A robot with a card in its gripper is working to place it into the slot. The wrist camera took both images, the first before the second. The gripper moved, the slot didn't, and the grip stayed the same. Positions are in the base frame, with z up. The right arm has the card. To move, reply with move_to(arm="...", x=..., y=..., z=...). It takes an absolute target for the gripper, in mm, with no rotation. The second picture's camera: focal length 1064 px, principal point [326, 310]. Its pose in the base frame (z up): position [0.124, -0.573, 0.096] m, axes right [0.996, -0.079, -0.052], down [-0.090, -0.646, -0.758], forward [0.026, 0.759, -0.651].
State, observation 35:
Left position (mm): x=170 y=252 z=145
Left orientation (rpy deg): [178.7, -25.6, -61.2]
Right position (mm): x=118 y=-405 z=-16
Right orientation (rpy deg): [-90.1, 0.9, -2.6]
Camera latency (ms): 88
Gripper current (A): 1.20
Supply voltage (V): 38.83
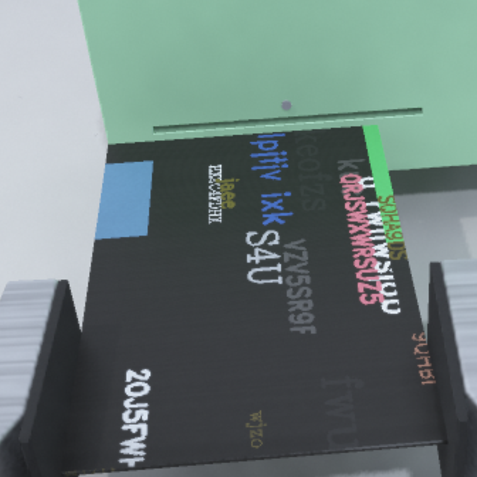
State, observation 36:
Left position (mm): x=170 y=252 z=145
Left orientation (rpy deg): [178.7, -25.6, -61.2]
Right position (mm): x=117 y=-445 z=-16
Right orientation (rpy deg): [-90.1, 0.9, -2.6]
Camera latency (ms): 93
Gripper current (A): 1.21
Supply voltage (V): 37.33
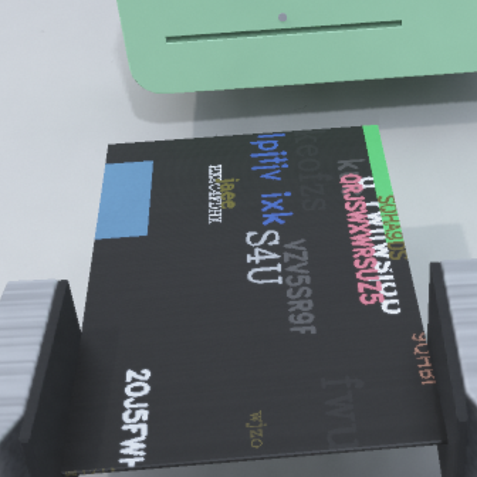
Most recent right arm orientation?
[-90.1, 0.9, -2.6]

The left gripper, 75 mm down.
move_to(arm="left", x=170, y=252, z=70)
